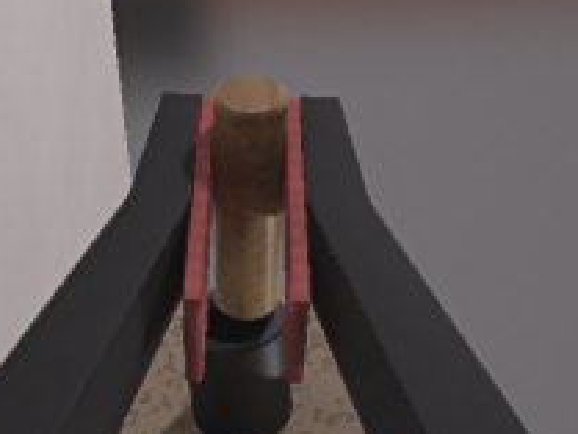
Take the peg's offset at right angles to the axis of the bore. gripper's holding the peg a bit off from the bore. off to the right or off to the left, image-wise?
to the right
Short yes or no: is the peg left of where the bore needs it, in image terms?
No
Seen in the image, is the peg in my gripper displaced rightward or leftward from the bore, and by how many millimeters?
Rightward, 1.8 mm
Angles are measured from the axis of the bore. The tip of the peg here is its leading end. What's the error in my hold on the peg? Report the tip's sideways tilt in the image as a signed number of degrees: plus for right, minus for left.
-4°
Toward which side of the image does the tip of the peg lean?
Left
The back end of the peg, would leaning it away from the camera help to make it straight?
Yes
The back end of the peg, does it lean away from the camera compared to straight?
No
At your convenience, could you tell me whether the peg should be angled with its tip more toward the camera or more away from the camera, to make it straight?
Toward
